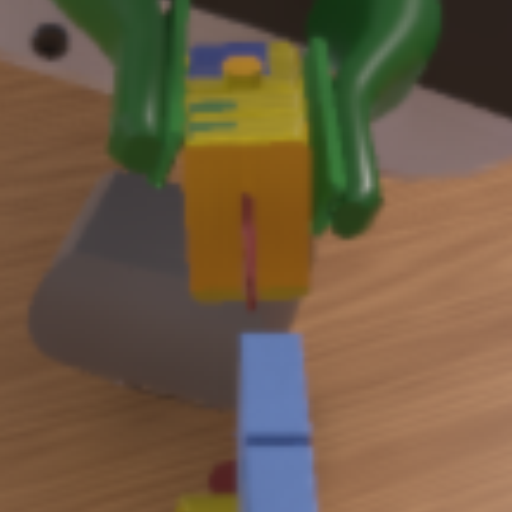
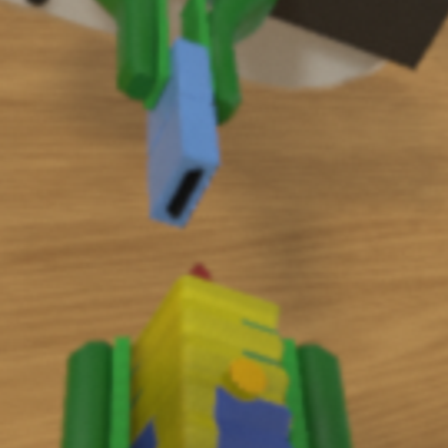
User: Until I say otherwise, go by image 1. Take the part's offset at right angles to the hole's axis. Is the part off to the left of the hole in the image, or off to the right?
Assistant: It's off to the left.

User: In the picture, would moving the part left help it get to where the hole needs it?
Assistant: No

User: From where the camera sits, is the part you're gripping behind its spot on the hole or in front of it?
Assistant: Behind
